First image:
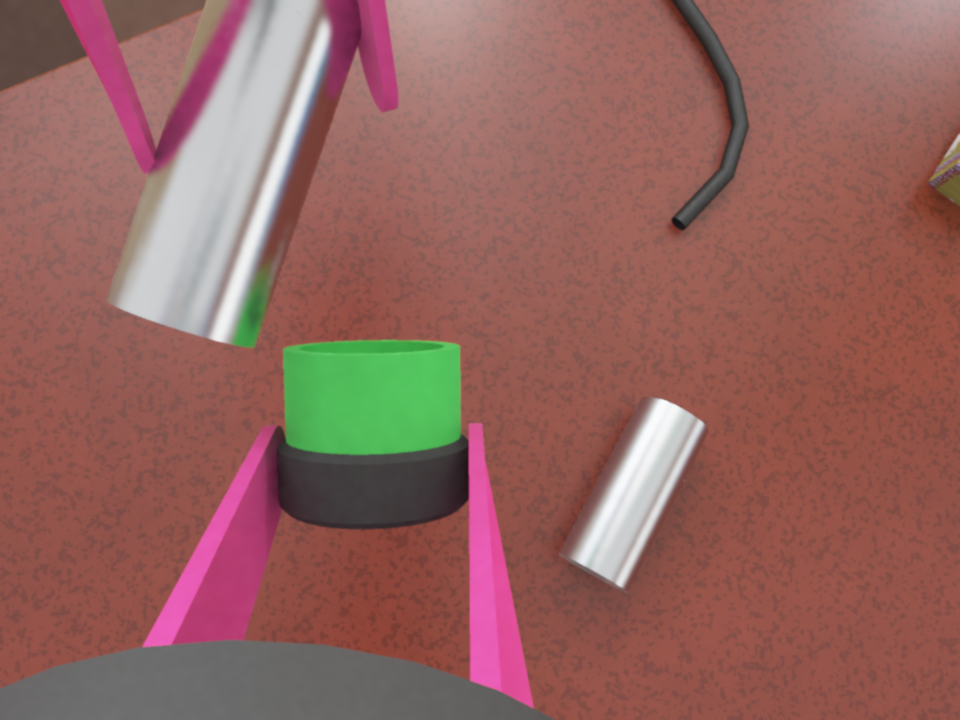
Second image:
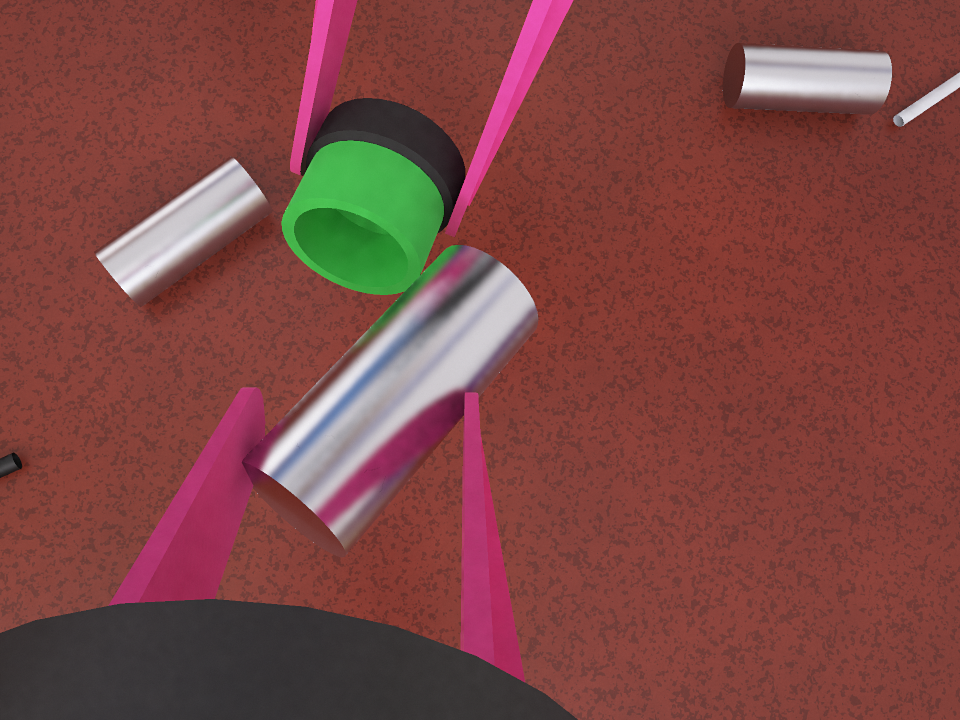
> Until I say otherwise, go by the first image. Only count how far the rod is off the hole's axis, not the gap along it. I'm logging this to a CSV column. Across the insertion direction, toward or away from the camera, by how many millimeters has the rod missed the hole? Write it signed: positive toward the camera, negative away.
5
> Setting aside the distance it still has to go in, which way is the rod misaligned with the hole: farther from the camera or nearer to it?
Nearer
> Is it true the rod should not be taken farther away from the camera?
No
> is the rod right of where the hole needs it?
no
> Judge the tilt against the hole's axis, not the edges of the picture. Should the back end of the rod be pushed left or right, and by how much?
Left, 20°
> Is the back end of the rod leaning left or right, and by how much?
Right, 20°
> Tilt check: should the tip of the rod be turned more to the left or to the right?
right
